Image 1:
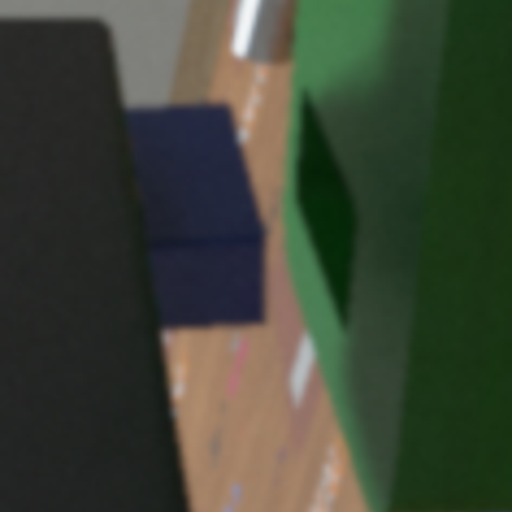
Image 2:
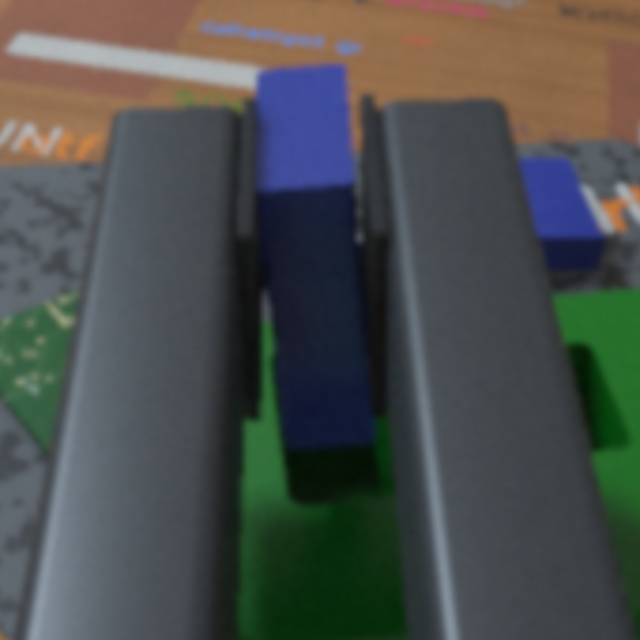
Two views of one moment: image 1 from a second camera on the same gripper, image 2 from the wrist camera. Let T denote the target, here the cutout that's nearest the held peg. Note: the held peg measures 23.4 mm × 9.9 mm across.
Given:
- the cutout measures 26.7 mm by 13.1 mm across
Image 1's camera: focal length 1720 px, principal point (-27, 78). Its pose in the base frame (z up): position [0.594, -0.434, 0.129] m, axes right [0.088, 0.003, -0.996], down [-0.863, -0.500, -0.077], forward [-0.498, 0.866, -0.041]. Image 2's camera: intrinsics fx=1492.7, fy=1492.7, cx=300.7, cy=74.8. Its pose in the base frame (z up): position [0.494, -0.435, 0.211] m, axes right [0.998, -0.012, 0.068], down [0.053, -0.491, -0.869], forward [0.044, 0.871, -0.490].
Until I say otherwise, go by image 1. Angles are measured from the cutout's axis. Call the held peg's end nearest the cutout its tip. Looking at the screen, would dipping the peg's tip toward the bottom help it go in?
Yes

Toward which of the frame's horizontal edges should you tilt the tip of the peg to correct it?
Toward the bottom edge

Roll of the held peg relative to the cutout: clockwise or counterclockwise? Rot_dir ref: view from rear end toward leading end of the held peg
clockwise

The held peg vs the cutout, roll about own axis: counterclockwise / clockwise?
clockwise

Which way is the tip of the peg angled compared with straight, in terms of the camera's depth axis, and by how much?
Toward the camera, 2°

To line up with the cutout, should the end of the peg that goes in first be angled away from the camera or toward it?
away
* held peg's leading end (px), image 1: (246, 207)
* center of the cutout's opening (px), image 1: (323, 203)
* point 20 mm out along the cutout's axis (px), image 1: (107, 205)
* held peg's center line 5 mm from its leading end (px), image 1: (192, 211)
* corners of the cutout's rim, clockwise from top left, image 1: (302, 78), (359, 211), (346, 343), (293, 196)
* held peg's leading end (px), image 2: (327, 373)
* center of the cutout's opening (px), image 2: (332, 418)
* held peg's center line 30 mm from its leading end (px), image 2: (305, 156)
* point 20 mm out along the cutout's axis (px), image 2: (329, 283)
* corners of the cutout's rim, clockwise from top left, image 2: (267, 349), (371, 340), (407, 496), (288, 508)
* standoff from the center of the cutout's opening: 7.0 mm
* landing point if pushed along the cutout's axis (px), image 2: (328, 418)
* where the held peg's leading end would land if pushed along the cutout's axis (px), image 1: (322, 207)
